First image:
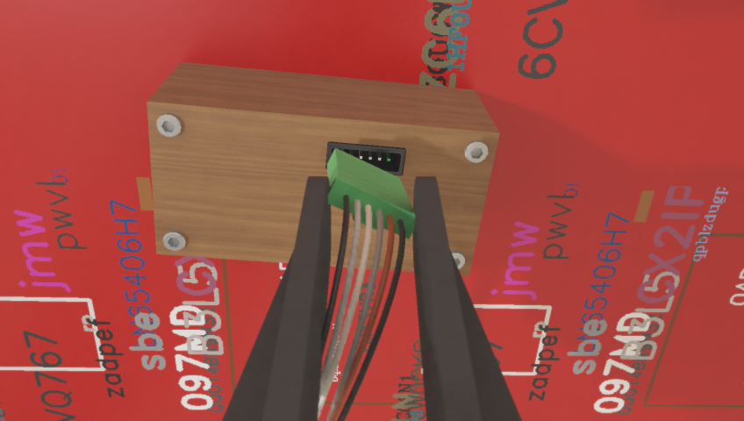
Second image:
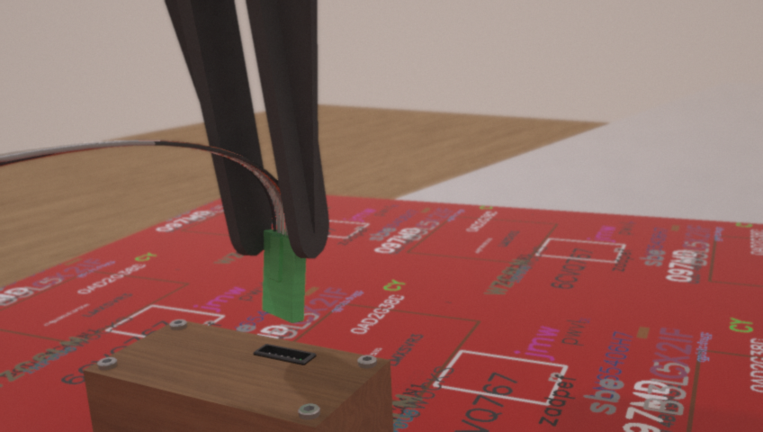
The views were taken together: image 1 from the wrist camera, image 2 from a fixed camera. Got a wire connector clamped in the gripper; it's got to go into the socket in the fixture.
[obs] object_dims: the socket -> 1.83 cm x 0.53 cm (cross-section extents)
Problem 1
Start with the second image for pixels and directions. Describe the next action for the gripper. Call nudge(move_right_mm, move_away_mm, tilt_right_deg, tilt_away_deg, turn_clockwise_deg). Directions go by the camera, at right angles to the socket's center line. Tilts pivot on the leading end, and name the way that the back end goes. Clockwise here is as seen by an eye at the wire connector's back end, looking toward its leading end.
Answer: nudge(-0.4, -2.4, -7, -6, -21)
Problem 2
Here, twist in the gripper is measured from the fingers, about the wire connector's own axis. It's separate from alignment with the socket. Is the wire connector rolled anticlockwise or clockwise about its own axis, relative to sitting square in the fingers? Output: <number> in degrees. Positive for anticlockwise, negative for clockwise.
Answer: -27
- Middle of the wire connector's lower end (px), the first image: (363, 171)
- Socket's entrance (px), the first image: (365, 160)
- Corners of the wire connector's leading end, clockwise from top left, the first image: (335, 147), (400, 178), (391, 195), (326, 165)
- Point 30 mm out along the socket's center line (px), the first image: (369, 214)
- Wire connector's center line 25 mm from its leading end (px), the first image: (372, 205)
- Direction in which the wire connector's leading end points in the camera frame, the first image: [-0.08, -0.34, 0.94]
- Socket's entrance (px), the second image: (284, 352)
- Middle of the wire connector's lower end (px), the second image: (282, 315)
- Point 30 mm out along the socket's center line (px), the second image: (277, 267)
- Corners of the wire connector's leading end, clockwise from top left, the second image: (261, 310), (273, 308), (304, 321), (291, 323)
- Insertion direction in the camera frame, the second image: [0.05, 0.96, 0.27]
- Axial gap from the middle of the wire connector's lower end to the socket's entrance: 12.1 mm
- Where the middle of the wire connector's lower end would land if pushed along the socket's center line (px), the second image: (285, 349)
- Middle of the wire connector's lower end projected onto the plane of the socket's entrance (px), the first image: (362, 152)
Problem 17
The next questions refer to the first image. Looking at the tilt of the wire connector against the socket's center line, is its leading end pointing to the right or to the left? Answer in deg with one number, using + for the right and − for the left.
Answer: -3
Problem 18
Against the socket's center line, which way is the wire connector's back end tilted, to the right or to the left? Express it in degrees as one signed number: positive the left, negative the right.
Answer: -3
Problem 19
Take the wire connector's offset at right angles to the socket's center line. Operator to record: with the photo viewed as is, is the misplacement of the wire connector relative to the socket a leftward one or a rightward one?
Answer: Leftward
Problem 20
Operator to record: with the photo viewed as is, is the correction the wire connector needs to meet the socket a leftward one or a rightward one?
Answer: Rightward
